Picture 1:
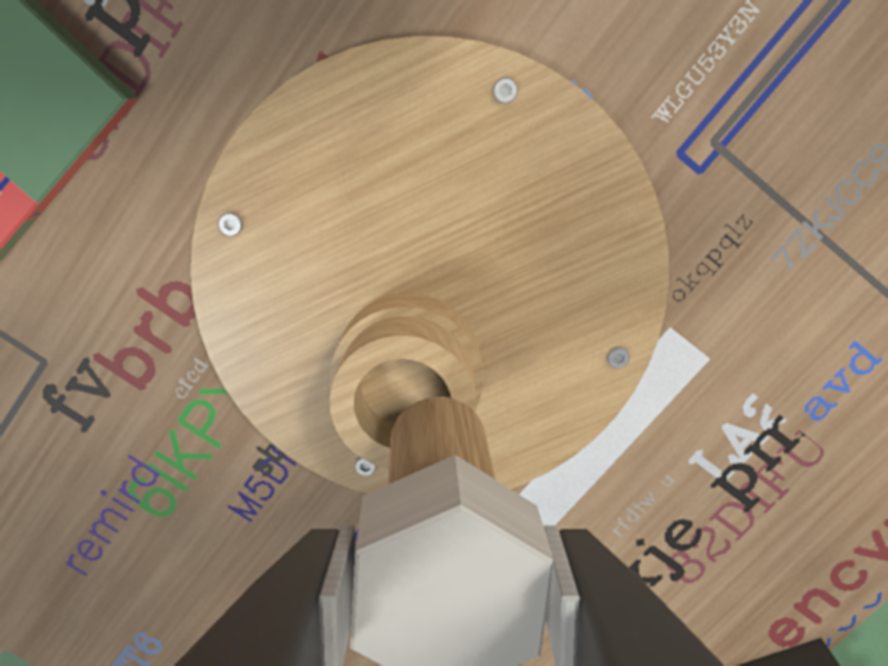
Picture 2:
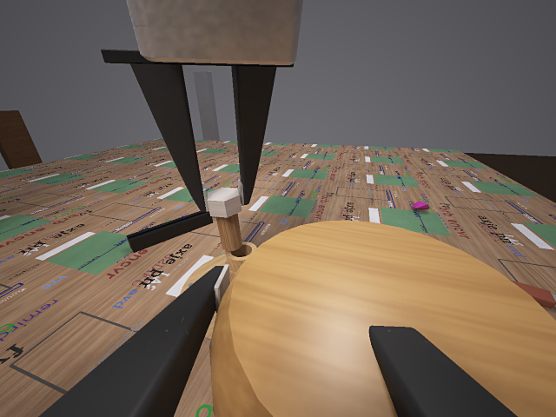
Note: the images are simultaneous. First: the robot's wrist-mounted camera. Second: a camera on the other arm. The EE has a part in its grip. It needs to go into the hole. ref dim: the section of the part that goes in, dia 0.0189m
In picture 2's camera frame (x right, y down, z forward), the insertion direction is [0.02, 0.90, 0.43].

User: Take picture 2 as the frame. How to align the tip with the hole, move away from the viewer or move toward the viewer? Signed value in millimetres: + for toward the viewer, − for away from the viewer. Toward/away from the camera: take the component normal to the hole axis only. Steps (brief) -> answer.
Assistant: Picture 2: tip at x=232, y=244, hole at x=241, y=250
Picture 1: tip at x=438, y=441, hole at x=402, y=405
Let g be the gap along the axis, d the offset away from picture 2's camera, and s the offset to the right in picture 2
s ≈ -7.9 mm
In picture 2 it looks 6.2 mm out along the axis: 0.82 g + 0.57 d + 0.01 s = 6.2
In picture 1 it looks 6.0 mm out along the axis: 0.4 g + 0.92 d + 0.03 s = 6.0
Solving: g = 4.2 mm, d = 4.9 mm
=> 4.9
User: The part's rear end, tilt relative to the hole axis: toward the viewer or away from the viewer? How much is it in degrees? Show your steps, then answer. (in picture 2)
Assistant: If it were straight, the part would be seen about 57° from end-on
It's seen about 55° from end-on
Its rear end leans 57 - 55 = 2° toward the viewer, so its tip points away from the viewer
=> Toward, 2°
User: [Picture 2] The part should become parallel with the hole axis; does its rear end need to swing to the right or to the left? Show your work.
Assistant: Tip at x=232, y=244
50 mm back along its center line: x=223, y=196
If it were straight, that would be at x=226, y=195
The difference has a component of 2.6 px to the left
At about 1.22 px/mm, that's 2.6 / 1.22 = 2.1 mm
Its rear end leans asin(2.1 / 50) = 2° that way, so its tip points to the right
=> Right
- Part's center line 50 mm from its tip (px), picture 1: x=450, y=596
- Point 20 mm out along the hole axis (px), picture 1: x=396, y=450
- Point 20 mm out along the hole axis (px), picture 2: x=239, y=232
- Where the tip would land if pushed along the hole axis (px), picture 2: x=232, y=248
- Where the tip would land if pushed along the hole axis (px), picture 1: x=438, y=432
